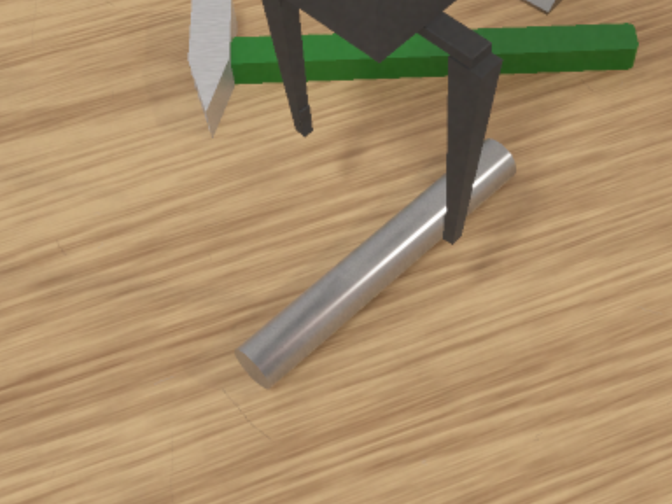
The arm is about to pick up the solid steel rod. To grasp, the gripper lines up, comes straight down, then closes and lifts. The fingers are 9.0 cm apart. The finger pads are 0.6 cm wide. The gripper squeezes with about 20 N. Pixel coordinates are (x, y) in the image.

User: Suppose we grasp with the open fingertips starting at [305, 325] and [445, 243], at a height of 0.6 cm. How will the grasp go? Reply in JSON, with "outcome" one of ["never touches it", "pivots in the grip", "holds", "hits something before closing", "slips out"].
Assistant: {"outcome": "hits something before closing"}
